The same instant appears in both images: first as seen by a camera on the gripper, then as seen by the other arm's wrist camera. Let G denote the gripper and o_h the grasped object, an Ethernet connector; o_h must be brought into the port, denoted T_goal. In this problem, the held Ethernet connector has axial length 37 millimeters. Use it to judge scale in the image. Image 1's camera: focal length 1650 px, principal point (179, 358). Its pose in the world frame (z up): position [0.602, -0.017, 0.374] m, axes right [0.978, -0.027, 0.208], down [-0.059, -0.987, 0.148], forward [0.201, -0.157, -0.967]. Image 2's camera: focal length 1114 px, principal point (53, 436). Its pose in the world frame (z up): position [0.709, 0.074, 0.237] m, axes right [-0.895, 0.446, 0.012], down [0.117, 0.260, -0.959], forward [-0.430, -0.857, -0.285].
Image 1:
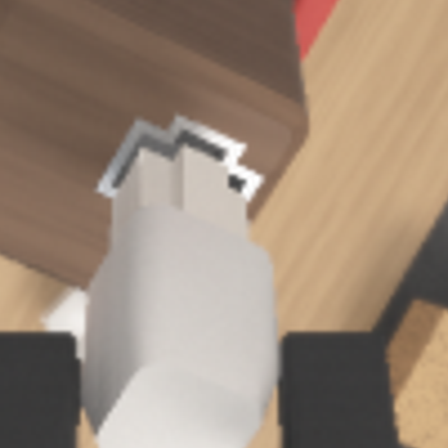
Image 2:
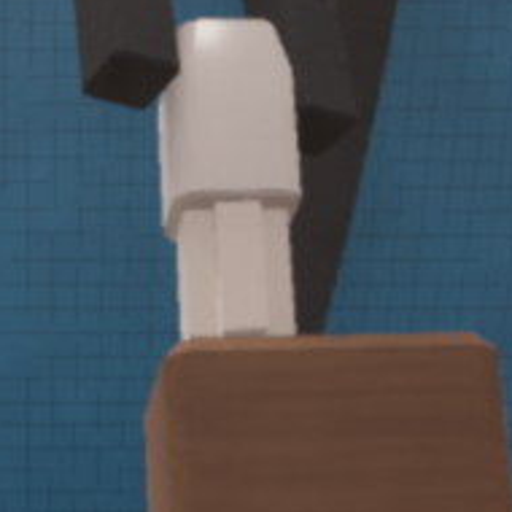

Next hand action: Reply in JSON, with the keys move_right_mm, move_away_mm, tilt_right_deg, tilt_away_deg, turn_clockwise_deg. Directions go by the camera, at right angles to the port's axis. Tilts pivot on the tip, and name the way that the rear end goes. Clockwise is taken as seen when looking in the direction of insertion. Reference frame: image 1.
{"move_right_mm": 0.0, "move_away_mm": 0.0, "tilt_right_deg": 0, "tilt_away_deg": 0, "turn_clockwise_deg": 0}
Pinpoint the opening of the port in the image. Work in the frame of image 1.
(179, 183)
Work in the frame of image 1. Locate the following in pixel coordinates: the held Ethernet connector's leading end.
(179, 195)
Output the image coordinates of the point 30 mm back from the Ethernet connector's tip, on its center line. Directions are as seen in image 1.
(179, 375)
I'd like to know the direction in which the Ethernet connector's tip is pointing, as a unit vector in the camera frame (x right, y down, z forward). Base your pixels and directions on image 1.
[0.00, -0.59, 0.81]
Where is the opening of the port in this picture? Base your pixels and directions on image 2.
(238, 367)
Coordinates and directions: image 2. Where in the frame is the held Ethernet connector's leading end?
(237, 345)
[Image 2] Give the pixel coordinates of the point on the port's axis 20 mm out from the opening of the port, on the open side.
(228, 201)
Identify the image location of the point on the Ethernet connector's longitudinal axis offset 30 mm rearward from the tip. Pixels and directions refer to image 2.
(223, 103)
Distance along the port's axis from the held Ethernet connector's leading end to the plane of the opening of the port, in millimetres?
2 mm
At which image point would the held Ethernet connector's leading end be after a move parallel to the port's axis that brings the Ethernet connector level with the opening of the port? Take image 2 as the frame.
(238, 367)
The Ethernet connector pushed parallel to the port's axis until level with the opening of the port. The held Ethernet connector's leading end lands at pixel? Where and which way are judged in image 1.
(179, 183)
